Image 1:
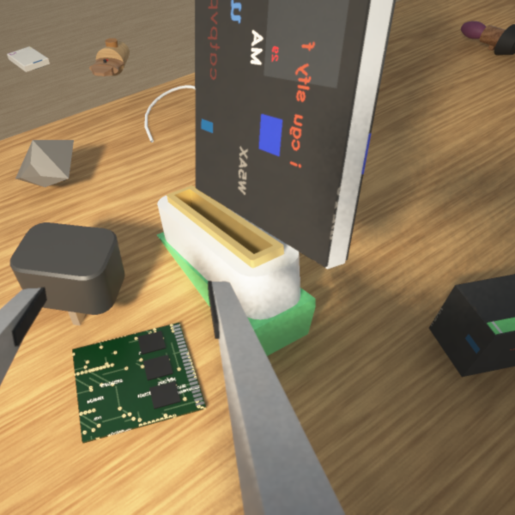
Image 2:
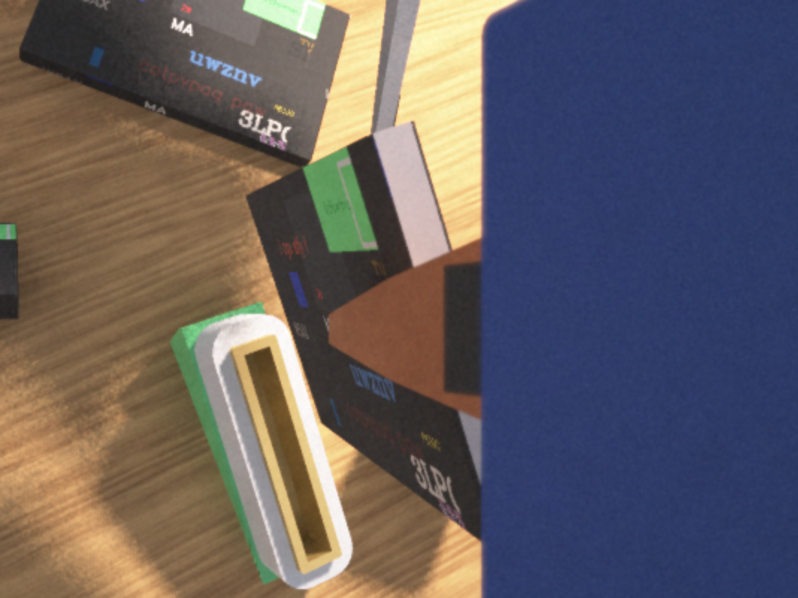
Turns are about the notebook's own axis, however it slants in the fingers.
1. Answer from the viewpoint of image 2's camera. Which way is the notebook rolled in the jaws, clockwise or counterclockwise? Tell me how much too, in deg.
counterclockwise, 21°

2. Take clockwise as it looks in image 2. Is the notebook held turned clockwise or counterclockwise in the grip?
counterclockwise

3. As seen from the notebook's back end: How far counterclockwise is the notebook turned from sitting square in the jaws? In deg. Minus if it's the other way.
+21

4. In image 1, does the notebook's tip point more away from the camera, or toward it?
away

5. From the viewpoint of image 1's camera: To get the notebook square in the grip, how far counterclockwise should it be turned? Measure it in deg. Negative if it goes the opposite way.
-21
